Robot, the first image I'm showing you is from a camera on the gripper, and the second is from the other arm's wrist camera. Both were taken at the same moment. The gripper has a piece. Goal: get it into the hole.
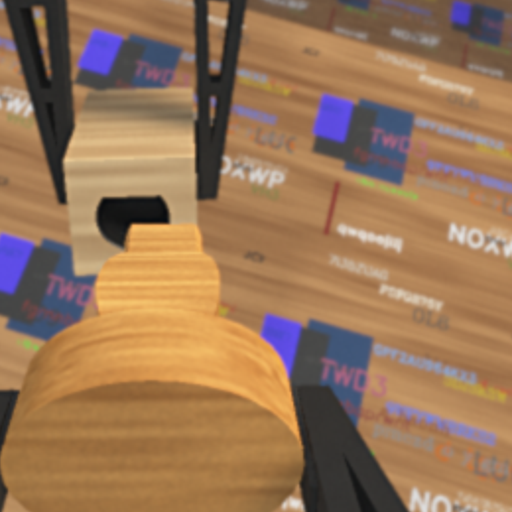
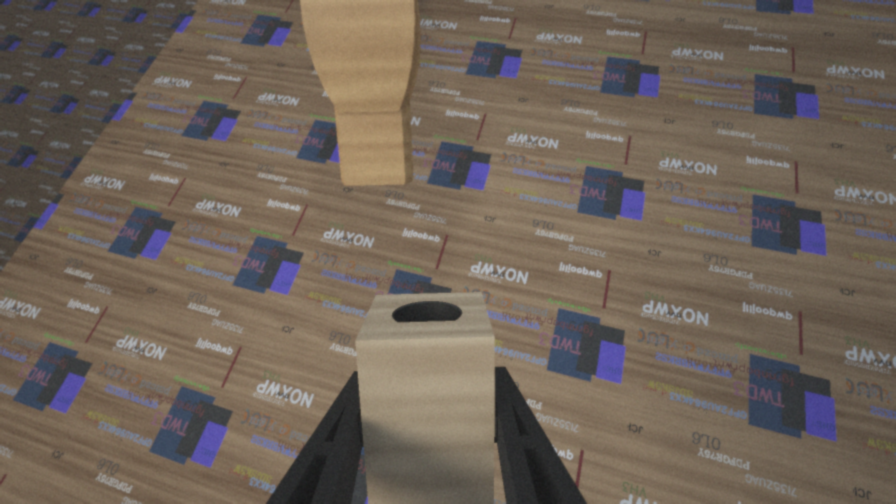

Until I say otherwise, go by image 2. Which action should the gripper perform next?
Tilt the piece's rear end 3° away from the camera, pivoting on its tip. Shift the piece 8 mm right and 8 mm away from the camera. Then push it straight in.

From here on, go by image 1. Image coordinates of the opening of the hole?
(132, 218)

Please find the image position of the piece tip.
(163, 243)

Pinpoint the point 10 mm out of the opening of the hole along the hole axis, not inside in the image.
(129, 243)

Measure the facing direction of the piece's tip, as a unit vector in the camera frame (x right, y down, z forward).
[-0.01, -0.34, 0.94]

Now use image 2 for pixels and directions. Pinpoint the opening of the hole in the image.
(427, 312)

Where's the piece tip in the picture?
(378, 182)

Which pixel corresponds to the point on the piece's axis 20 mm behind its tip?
(368, 47)

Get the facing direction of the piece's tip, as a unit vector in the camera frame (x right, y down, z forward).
[0.03, 0.96, 0.28]

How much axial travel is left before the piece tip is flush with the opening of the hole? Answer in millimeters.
26 mm

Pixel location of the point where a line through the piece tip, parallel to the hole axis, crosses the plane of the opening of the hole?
(387, 332)

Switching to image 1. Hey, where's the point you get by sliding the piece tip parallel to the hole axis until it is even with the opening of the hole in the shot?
(167, 174)

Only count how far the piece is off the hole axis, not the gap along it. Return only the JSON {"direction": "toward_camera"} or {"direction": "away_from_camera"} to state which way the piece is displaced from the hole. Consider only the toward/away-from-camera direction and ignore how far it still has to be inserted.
{"direction": "toward_camera"}

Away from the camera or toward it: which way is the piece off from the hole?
toward
